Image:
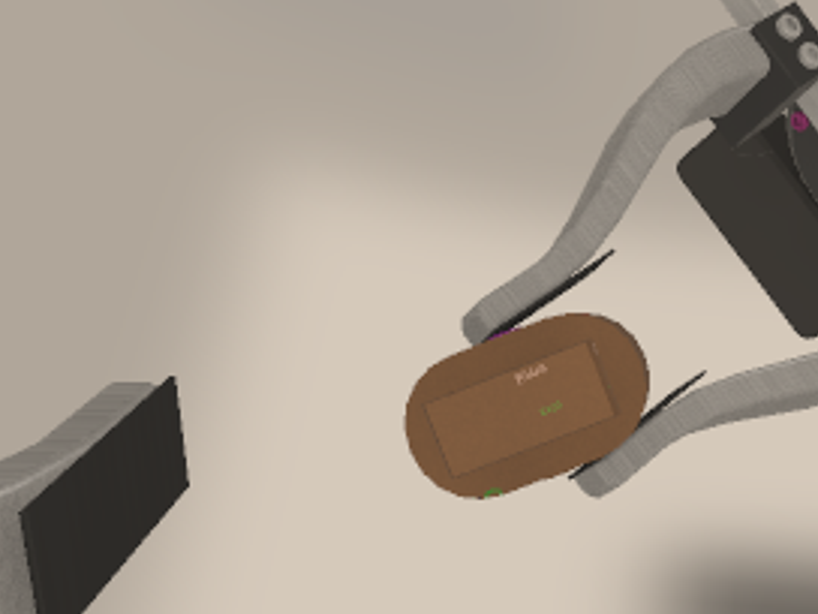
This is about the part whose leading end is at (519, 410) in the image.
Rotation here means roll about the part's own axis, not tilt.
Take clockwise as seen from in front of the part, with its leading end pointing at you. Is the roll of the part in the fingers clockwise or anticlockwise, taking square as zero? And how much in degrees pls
clockwise, 16.0 degrees
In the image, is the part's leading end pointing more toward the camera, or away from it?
toward
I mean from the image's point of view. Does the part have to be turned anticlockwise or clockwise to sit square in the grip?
anticlockwise
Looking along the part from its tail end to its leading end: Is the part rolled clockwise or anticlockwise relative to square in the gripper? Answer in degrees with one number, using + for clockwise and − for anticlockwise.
-16.0
